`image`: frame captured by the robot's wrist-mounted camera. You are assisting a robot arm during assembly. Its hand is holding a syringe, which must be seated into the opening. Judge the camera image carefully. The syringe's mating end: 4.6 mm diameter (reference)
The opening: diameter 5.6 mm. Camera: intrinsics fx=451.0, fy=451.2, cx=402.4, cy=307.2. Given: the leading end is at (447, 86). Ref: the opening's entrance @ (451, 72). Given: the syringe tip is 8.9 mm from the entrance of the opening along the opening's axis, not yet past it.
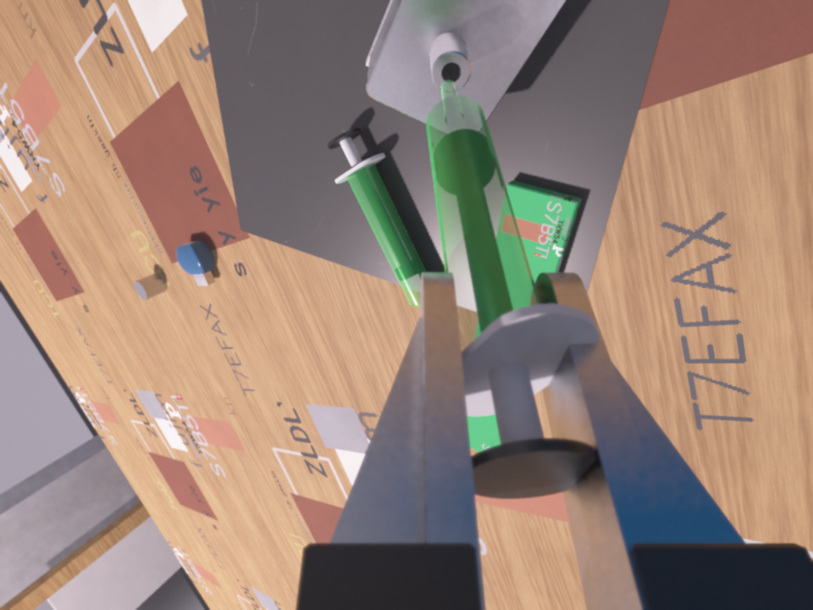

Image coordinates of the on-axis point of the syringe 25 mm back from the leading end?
(458, 135)
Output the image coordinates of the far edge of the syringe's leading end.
(448, 93)
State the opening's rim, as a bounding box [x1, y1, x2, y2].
[441, 62, 461, 82]
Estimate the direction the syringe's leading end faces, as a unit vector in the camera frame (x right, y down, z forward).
[-0.03, -0.77, 0.63]
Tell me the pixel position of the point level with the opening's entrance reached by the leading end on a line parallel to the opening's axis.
(445, 72)
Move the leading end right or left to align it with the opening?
right
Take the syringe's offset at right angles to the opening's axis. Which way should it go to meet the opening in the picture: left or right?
Right
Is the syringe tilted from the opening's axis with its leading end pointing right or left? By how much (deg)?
2° left
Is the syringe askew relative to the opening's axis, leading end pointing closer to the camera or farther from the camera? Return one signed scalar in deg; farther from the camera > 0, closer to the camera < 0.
-1
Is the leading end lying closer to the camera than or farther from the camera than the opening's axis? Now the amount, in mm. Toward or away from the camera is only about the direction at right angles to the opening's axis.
0.4 mm closer
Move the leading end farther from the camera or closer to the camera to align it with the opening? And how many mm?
0.4 mm farther
